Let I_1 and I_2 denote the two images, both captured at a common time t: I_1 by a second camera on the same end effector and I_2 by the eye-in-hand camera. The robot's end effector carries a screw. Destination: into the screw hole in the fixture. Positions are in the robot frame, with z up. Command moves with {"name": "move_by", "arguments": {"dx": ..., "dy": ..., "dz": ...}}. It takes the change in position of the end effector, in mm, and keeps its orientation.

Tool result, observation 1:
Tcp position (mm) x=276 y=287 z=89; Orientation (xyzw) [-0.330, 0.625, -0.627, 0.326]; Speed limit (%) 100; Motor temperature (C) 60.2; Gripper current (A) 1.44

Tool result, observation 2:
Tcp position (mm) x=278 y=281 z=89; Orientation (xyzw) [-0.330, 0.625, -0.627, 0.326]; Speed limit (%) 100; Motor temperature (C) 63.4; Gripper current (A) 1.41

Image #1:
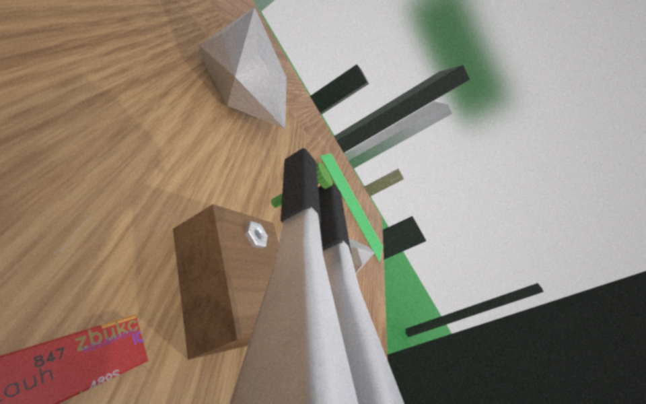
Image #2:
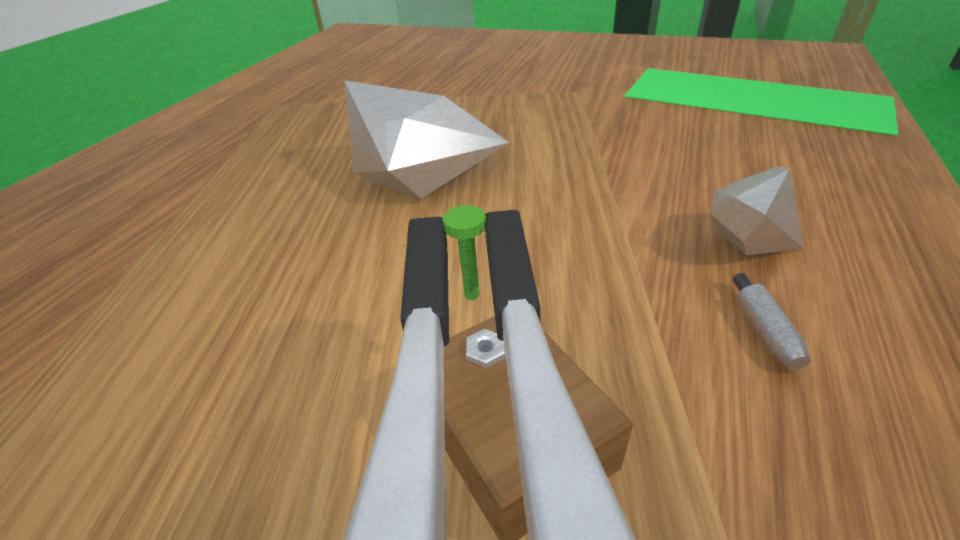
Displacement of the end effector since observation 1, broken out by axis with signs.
x=2 y=-6 z=0

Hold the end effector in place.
{"name": "move_by", "arguments": {"dx": 0, "dy": 0, "dz": 0}}
